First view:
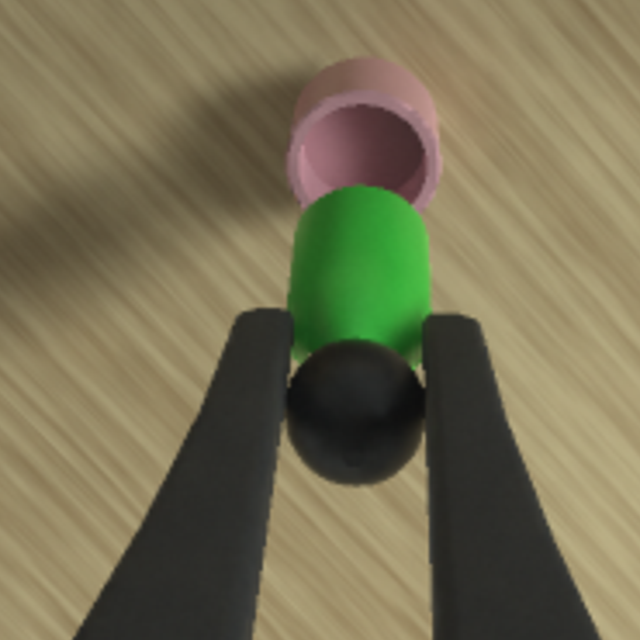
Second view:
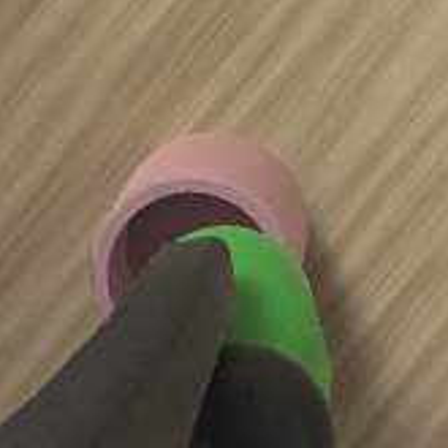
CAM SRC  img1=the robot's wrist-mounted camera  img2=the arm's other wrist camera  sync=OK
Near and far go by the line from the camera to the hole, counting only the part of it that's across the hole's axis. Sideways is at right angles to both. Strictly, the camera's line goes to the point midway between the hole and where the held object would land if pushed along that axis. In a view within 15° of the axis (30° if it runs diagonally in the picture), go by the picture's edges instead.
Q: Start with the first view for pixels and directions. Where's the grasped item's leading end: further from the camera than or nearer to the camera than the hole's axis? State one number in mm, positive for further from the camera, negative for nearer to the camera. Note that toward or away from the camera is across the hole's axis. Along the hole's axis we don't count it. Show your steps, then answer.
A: The first view: leading end at (361, 242), hole at (362, 165)
The second view: leading end at (223, 314), hole at (191, 276)
Let g be the gap along the axis, d the offset away from the first view's camera, and s the offset to the right in the first view
s ≈ 0.3 mm
In the first view it looks 7.9 mm out along the axis: 0.34 g + 0.94 d = 7.9
In the second view it looks 1.6 mm out along the axis: 0.34 g - 0.49 d - 0.81 s = 1.6
Solving: g = 11.5 mm, d = 4.2 mm
=> 4.2
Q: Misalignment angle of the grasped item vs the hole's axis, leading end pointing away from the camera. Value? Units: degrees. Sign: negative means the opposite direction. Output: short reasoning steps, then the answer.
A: Leading end at (361, 242)
30 mm back along its center line: (354, 428)
If it were straight, that would be at (353, 377)
The difference has a component of 53.4 px further from the camera
At about 10.6 px/mm, that's 53.4 / 10.6 = 5.0 mm
Its tail end leans asin(5.0 / 30) = 10° that way, so its leading end points nearer to the camera
=> -10
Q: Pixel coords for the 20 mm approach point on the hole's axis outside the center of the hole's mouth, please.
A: (358, 234)
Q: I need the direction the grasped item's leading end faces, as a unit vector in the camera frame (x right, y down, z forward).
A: [0.05, -0.37, 0.93]
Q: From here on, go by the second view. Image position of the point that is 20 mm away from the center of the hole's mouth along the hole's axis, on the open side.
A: (152, 363)
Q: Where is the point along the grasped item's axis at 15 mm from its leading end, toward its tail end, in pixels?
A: (231, 379)
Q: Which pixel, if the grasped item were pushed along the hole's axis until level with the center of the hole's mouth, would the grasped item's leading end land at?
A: (241, 266)
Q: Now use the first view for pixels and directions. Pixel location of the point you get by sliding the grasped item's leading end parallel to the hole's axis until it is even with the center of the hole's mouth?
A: (363, 202)
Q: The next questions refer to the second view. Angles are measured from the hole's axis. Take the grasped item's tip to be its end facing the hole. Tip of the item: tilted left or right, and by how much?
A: Left by 8°
